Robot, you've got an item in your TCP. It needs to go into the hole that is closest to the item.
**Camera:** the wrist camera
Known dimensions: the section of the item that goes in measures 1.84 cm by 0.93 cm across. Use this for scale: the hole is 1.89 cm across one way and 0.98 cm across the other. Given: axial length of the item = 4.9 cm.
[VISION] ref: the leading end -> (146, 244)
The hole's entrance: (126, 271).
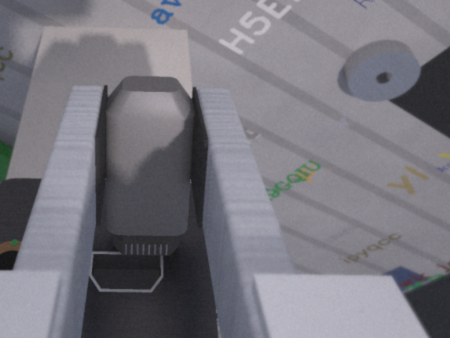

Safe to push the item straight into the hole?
No. Swing the item's tail end 20.3 degrees toward the camera, pivoting on its leading end. Shift the item 5.2 mm left and 7.3 mm toward the camera. Then push it straight in.
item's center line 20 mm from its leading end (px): (147, 184)
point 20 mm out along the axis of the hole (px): (126, 233)
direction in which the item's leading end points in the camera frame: [-0.02, 0.93, 0.36]
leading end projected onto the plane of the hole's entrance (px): (145, 247)
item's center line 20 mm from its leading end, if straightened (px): (148, 204)
